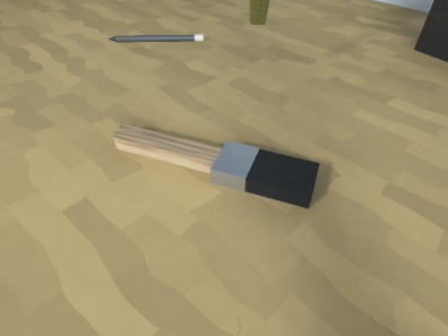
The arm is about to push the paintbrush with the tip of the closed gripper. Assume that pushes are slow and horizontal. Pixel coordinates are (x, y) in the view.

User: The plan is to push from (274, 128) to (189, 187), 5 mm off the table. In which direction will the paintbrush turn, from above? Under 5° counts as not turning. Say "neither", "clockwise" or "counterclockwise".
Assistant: clockwise
